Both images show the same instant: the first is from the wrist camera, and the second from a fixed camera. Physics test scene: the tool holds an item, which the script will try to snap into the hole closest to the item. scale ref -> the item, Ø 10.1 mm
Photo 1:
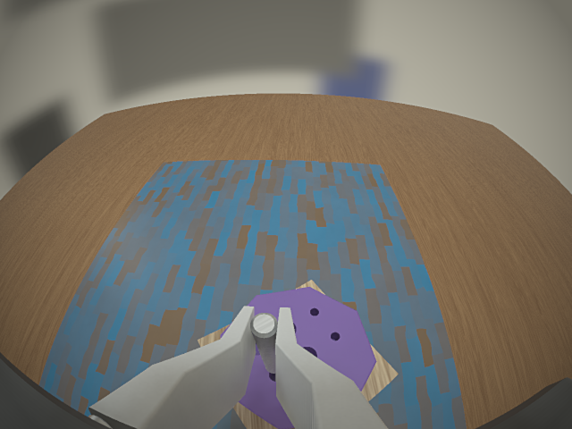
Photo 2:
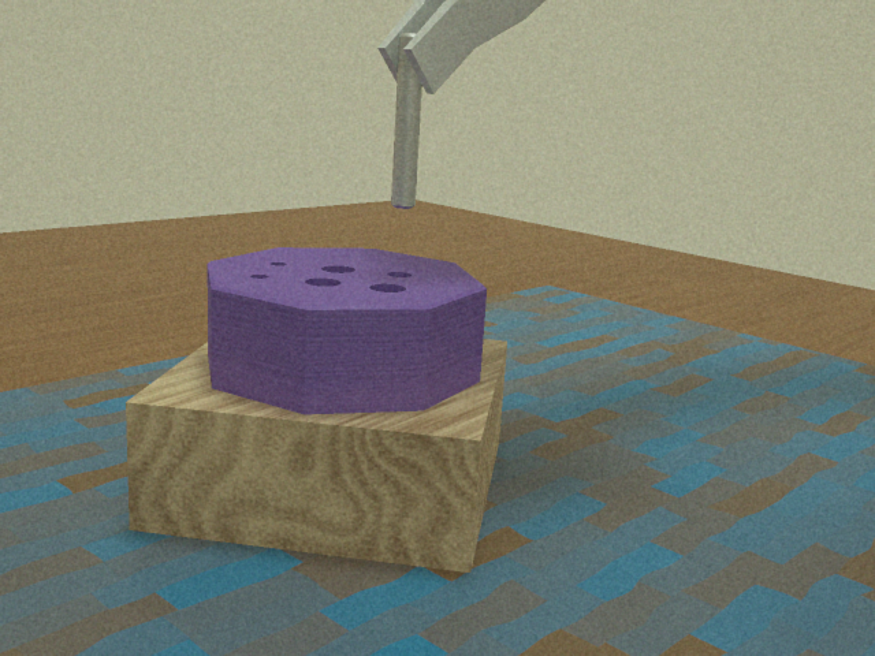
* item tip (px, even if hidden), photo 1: (273, 366)
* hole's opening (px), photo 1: (276, 374)
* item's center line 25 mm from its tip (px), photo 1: (271, 355)
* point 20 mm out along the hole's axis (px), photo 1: (274, 368)
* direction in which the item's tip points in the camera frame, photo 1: [-0.01, 0.74, 0.67]
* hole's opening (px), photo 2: (399, 274)
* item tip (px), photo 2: (403, 207)
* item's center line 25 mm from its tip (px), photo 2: (406, 146)
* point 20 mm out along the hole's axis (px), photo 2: (401, 227)
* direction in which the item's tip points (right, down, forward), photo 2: [-0.06, 0.96, 0.27]
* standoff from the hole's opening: 28.4 mm
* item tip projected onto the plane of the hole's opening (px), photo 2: (399, 274)
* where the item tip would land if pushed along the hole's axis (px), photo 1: (276, 374)
